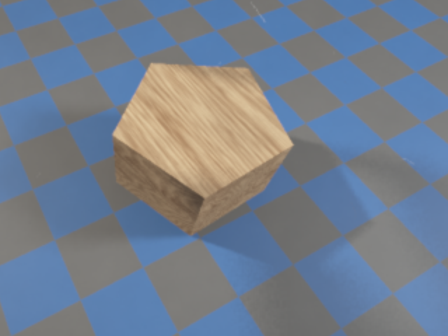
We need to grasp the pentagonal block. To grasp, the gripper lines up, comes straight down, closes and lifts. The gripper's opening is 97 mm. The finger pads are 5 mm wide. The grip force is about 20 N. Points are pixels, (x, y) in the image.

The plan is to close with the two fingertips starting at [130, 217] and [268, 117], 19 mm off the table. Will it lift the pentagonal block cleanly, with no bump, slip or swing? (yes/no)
yes
